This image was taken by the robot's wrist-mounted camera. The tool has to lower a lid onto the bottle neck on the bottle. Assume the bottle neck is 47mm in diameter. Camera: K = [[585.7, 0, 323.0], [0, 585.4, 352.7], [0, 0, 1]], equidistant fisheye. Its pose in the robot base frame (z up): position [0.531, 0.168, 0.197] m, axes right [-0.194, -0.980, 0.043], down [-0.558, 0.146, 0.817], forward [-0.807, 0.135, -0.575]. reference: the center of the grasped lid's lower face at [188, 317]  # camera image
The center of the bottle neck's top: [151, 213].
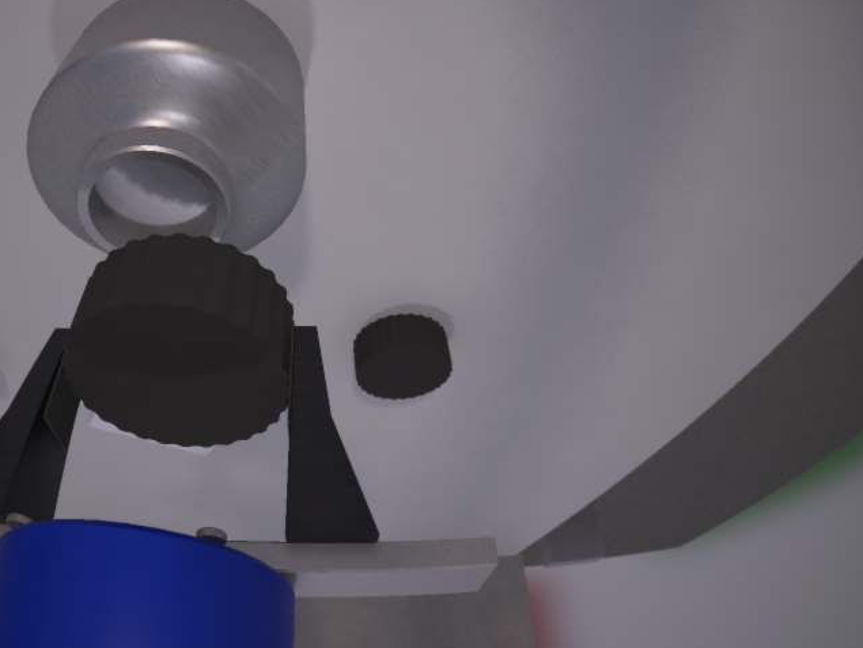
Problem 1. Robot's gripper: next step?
Tilt the lid's rear end 4.0° right and 4.3° farther from the camera, pivoting on its leading end. Move the lid 15.0 mm left and 1.0 mm closer to the camera. Then push it straight on.
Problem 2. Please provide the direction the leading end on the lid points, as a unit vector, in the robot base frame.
[-0.10, -0.02, -0.99]
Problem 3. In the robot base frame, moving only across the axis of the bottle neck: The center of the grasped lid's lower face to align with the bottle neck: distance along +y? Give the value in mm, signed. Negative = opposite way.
12.5
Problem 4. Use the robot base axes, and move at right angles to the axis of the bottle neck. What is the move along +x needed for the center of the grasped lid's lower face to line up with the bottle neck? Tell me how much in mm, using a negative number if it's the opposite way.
8.4
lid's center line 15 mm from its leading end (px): [178, 362]
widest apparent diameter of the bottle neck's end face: 151 px
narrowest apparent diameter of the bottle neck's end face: 114 px
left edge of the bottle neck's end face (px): [77, 201]
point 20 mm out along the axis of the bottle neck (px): [140, 262]
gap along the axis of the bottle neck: 35.2 mm
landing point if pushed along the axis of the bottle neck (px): [200, 224]
